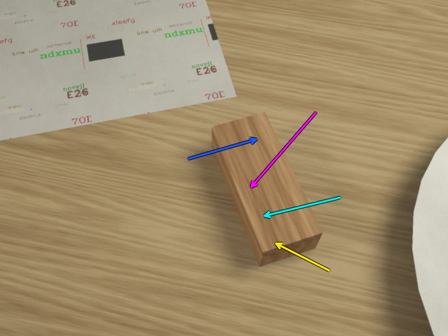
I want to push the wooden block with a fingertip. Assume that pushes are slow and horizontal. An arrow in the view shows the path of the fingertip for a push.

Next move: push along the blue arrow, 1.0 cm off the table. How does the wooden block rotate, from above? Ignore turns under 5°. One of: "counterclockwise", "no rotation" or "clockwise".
clockwise
